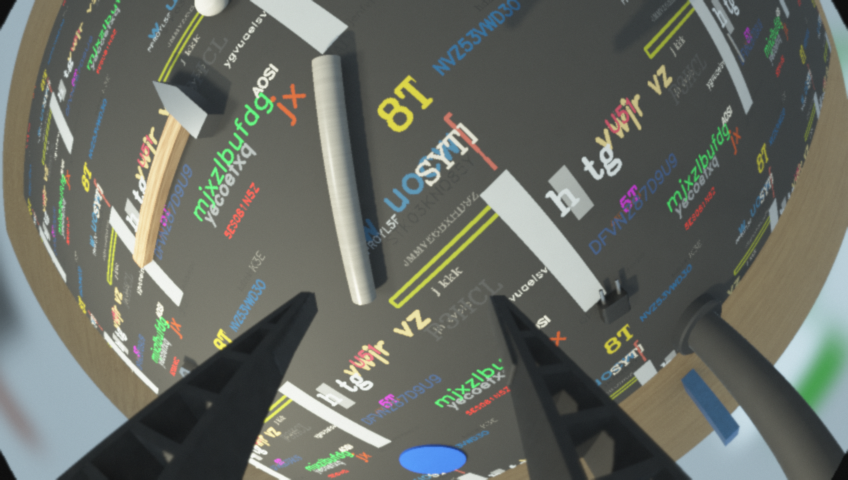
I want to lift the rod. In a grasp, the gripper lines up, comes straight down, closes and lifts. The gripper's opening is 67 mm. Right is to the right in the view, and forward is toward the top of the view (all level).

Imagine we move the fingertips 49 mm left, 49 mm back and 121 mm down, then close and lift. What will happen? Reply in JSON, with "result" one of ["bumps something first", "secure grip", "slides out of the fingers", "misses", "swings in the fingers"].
{"result": "secure grip"}

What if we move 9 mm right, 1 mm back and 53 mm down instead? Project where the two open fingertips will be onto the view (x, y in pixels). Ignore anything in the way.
[364, 253] and [486, 254]

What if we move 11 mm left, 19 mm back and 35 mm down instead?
[324, 296] and [450, 300]

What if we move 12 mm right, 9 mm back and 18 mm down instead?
[358, 298] and [505, 299]

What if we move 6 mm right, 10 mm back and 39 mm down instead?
[355, 278] and [484, 279]

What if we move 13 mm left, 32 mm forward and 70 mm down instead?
[329, 188] and [445, 187]

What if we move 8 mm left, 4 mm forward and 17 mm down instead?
[311, 273] and [462, 276]

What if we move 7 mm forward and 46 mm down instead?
[344, 244] and [472, 245]

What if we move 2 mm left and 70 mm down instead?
[352, 240] and [463, 241]
